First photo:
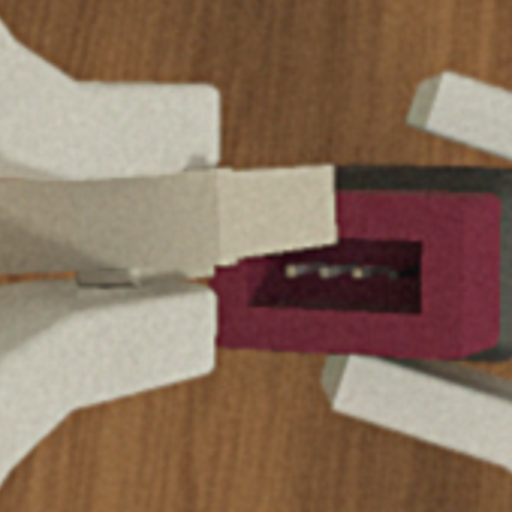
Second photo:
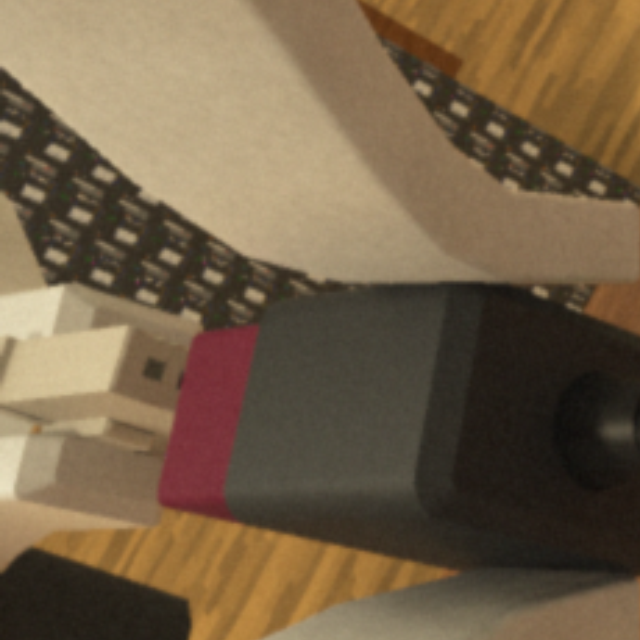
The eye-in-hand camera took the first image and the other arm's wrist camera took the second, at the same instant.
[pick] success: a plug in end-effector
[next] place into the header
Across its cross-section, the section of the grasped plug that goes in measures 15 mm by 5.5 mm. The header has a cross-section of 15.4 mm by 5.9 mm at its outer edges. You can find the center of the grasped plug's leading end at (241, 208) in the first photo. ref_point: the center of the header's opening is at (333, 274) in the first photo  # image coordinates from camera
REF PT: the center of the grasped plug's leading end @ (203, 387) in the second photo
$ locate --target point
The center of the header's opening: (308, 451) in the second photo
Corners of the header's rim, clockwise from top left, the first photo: (247, 234), (422, 240), (421, 315), (246, 306)
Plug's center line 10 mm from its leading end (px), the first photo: (172, 215)
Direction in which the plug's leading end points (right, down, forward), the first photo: [0.29, 0.01, 0.96]
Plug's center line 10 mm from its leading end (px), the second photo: (133, 395)
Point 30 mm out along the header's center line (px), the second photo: (87, 466)
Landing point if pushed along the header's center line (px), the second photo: (325, 374)
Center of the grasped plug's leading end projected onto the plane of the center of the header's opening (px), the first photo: (332, 199)

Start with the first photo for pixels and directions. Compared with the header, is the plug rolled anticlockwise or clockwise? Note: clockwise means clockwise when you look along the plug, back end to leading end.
Anticlockwise

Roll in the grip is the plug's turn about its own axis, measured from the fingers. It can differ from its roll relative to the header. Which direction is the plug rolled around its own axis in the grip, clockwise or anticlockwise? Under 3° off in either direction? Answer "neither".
Anticlockwise

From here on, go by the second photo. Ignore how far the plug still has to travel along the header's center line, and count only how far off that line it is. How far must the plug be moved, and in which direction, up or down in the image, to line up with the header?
6 mm down
